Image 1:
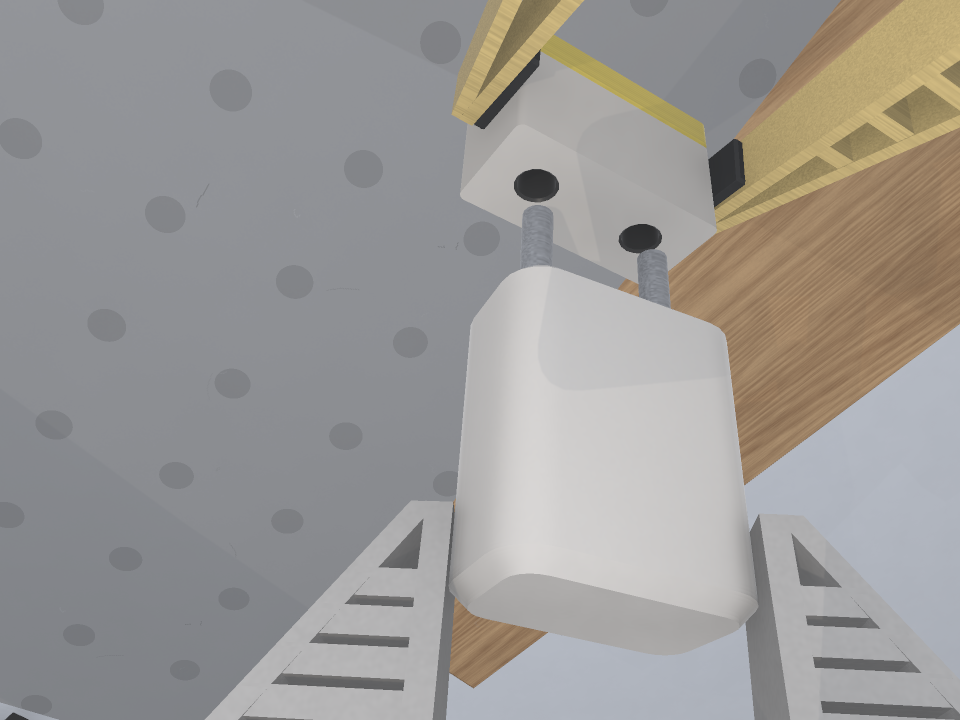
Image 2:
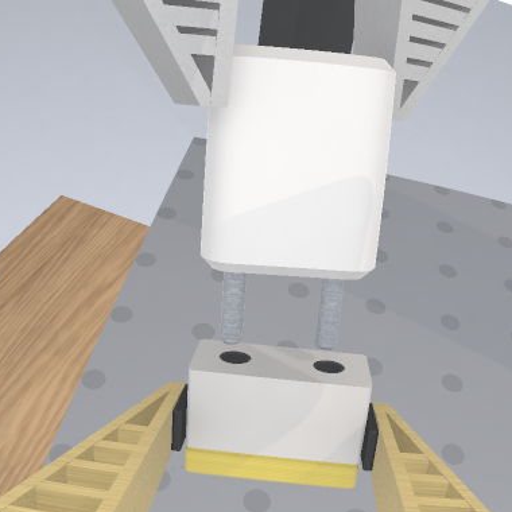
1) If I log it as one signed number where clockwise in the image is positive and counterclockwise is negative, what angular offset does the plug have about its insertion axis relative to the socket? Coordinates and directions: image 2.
-7°

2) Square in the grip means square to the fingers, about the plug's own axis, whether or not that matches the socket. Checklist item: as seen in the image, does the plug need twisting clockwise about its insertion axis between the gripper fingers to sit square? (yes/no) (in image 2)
No

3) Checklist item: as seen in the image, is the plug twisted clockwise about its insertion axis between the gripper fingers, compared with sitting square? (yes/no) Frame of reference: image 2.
Yes

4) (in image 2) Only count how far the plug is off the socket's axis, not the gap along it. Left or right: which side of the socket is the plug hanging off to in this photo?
left

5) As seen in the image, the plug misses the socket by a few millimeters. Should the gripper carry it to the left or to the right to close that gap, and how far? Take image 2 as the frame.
To the right, 1.1 mm
